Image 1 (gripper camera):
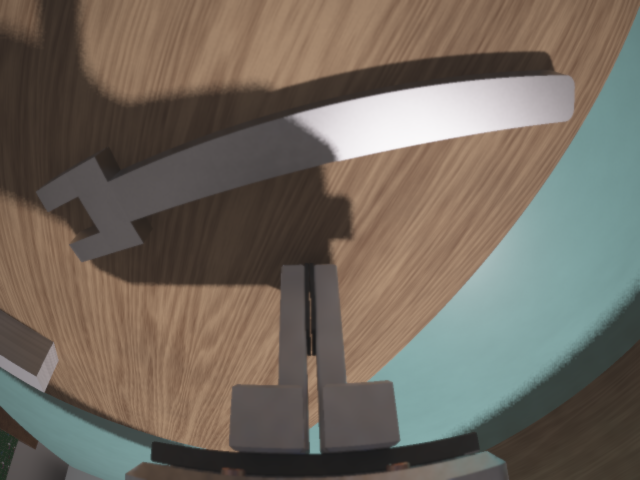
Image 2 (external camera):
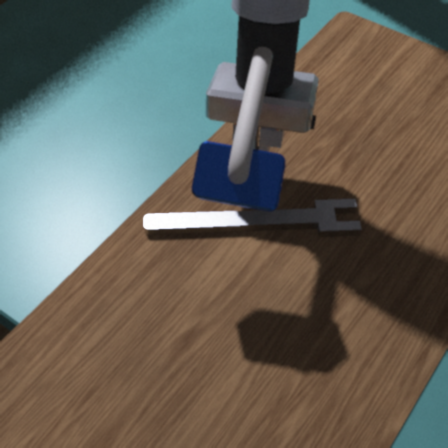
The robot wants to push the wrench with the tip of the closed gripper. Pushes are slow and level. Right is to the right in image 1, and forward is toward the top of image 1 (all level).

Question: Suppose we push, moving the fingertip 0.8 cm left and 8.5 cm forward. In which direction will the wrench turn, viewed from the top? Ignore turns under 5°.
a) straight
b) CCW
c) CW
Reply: b

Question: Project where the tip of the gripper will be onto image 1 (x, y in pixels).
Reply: [269, 1]

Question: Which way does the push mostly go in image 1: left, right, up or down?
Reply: up

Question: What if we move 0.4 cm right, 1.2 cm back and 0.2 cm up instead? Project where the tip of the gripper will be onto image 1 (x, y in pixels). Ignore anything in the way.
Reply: [321, 310]

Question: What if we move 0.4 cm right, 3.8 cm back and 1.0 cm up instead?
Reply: [322, 363]

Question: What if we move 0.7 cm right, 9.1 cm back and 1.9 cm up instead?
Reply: [328, 428]

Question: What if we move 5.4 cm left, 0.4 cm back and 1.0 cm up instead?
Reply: [157, 309]
